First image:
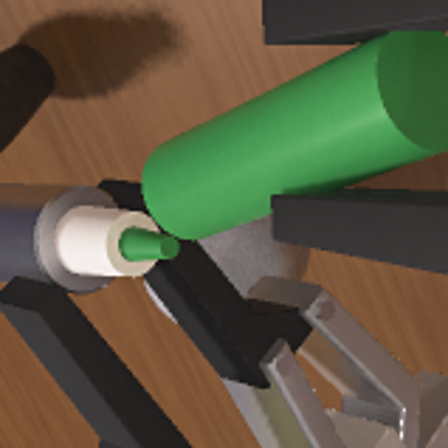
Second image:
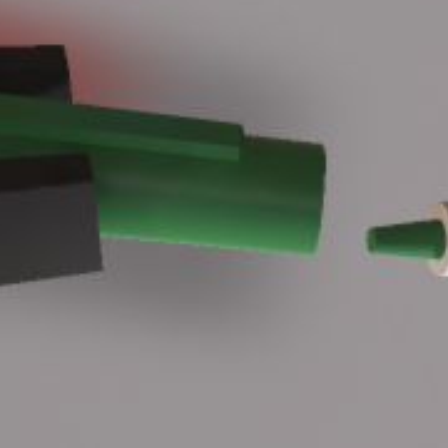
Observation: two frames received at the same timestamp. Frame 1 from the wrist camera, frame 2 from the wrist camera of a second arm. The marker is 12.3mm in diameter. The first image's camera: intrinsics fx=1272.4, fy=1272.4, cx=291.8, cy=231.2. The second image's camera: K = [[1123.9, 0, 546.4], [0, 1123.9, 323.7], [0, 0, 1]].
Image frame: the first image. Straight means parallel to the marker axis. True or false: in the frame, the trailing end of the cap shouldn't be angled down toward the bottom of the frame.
False

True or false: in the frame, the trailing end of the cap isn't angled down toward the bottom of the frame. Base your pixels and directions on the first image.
True

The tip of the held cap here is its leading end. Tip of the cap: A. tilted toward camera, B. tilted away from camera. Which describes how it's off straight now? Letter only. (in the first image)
B

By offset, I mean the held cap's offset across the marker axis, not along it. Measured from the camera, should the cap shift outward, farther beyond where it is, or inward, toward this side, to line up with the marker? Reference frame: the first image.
Outward

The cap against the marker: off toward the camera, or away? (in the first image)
toward the camera

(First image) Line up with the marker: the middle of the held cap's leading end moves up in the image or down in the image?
down
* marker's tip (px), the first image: (169, 247)
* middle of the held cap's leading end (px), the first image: (186, 189)
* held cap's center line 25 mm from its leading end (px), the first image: (277, 150)
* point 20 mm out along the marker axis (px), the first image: (246, 253)
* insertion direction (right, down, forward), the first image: [-0.65, -0.04, 0.76]
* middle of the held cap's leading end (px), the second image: (318, 200)
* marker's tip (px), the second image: (370, 240)
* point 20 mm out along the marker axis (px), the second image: (231, 242)
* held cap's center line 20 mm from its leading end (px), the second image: (176, 184)
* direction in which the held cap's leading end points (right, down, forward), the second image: [0.95, 0.08, 0.29]
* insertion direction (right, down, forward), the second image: [0.87, -0.05, 0.48]
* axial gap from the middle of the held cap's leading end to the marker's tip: 5.3 mm
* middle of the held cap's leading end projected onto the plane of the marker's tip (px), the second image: (352, 200)
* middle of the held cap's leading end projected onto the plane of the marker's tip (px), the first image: (167, 189)
